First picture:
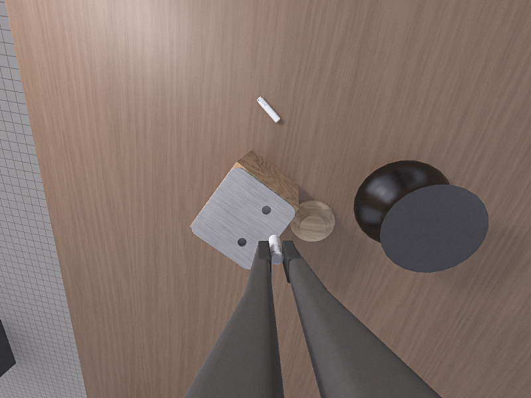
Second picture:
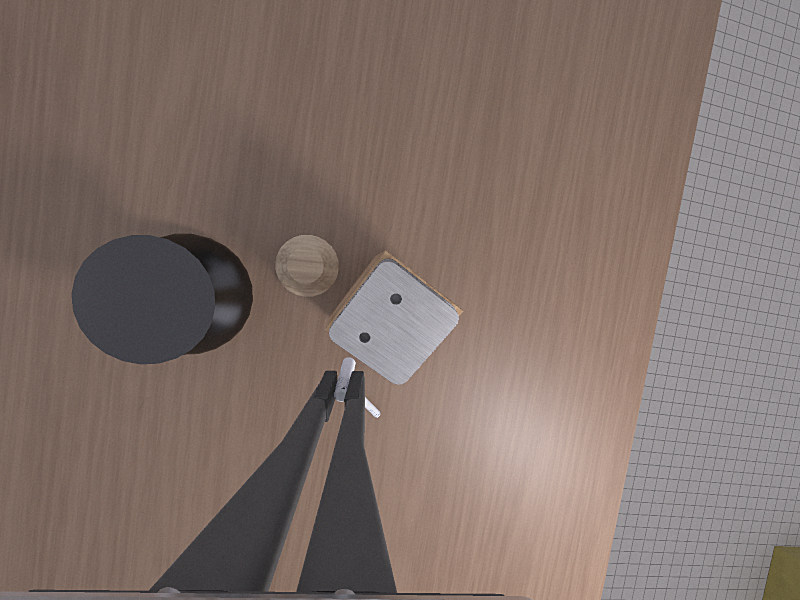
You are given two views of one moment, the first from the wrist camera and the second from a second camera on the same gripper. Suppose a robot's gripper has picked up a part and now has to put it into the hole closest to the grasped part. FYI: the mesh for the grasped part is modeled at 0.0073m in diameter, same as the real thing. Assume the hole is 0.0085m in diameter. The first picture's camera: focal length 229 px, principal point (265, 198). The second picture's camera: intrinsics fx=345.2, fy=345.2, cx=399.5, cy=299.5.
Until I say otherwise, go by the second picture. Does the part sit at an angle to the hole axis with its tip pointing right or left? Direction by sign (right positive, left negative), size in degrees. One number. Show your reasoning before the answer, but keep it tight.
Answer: Tip at (349, 362)
30 mm back along its center line: (342, 391)
If it were straight, that would be at (340, 389)
The difference has a component of 2.1 px right
At about 2.05 px/mm, that's 2.1 / 2.05 = 1.0 mm
Its tail end leans asin(1.0 / 30) = 2° that way, so its tip points left
So: -2
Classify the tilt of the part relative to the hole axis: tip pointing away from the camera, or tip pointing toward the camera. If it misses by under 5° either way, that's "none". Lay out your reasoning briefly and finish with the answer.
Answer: Tip at (349, 362)
30 mm back along its center line: (342, 391)
If it were straight, that would be at (340, 389)
The difference has a component of 1.3 px away from the camera
At about 1.81 px/mm, that's 1.3 / 1.81 = 0.7 mm
Its tail end leans asin(0.7 / 30) = 1° that way, so its tip points toward the camera
So: none
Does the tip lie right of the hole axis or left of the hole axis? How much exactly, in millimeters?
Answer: 5.4 mm left
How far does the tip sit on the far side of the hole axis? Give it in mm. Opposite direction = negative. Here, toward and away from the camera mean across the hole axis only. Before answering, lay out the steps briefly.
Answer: Tip at (349, 362), hole at (364, 337)
Gap along the axis ≈ 58.7 mm
Pushed straight in, it lands at (360, 326)
Its miss has a component of 9.5 px toward the camera
Scale that way ≈ 1.26 px/mm
Offset = 9.5 / 1.26 = 7.5 mm
So: -7.5
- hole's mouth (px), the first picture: (266, 210)
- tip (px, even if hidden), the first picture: (274, 239)
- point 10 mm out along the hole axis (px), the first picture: (266, 212)
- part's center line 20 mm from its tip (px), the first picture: (275, 249)
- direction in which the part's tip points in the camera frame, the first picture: [0.00, -0.11, 0.99]
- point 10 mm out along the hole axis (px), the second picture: (363, 342)
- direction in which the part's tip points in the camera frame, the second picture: [-0.03, -0.31, 0.95]
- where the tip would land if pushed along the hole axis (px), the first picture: (270, 219)
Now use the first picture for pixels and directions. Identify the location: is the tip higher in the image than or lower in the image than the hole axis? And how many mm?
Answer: 8.7 mm lower
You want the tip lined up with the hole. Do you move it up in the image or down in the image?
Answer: up
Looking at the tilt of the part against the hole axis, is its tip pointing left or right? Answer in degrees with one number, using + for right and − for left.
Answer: 2
